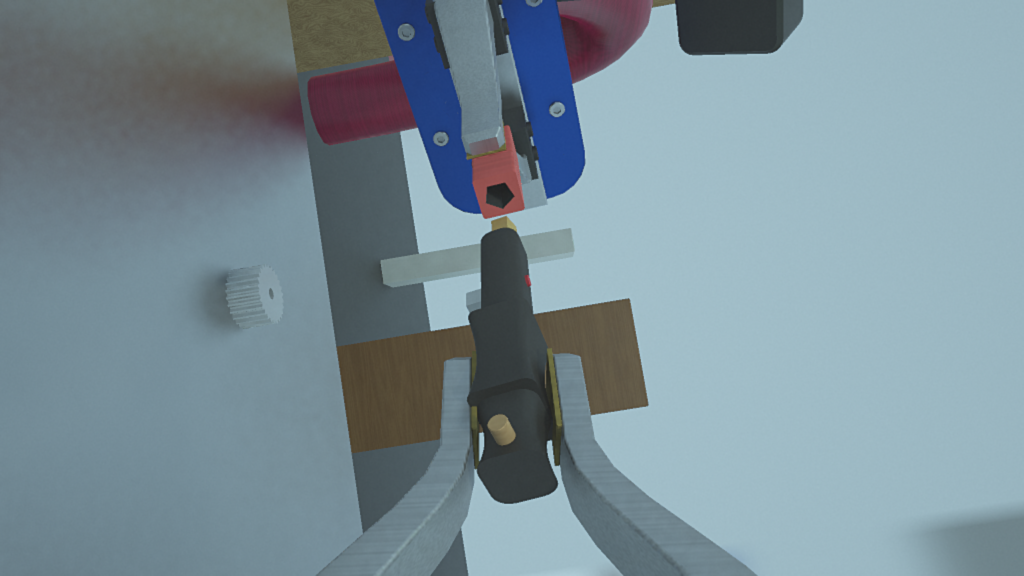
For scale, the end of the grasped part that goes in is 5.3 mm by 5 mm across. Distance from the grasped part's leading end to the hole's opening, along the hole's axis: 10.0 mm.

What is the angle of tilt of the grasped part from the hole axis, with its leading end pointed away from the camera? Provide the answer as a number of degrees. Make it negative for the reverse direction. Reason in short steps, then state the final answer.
If it were straight, the grasped part would be seen about 31° from end-on
It's seen about 32° from end-on
Its rear end leans 32 - 31 = 1° further from the camera, so its leading end points nearer to the camera
Final answer: -1
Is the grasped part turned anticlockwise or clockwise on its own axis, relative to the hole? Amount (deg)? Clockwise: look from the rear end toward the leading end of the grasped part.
6° anticlockwise
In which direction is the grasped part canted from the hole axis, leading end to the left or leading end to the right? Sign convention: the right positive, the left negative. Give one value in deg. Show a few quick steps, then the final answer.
Leading end at (502,226)
50 mm back along its center line: (514,413)
If it were straight, that would be at (518,409)
The difference has a component of 5.1 px to the left
At about 7.04 px/mm, that's 5.1 / 7.04 = 0.7 mm
Its rear end leans asin(0.7 / 50) = 1° that way, so its leading end points to the right
Final answer: 1
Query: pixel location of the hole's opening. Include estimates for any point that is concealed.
(499,195)
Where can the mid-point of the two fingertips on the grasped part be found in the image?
(512,370)
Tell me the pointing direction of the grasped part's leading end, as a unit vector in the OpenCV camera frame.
[-0.04, -0.62, 0.79]
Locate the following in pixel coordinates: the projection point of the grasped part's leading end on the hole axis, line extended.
(501,219)
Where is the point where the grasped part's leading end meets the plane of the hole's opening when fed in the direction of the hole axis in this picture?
(500,202)
